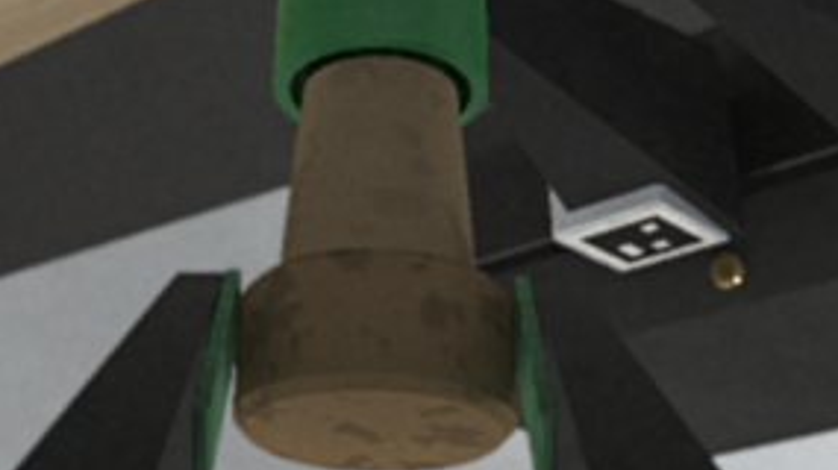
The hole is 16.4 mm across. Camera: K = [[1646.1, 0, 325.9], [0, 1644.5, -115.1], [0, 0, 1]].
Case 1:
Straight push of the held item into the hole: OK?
Yes. It's lined up and straight, so push it straight in.
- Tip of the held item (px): [380, 94]
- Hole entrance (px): [380, 93]
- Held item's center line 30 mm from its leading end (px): [374, 433]
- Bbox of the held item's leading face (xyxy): [304, 56, 456, 130]
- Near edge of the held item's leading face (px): [381, 56]
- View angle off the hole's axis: 61°
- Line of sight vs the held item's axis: 61°
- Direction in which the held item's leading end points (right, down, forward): [0.04, -0.81, 0.58]
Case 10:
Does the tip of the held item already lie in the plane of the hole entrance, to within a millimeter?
Yes
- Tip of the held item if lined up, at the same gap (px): [380, 94]
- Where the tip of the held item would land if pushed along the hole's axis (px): [380, 93]
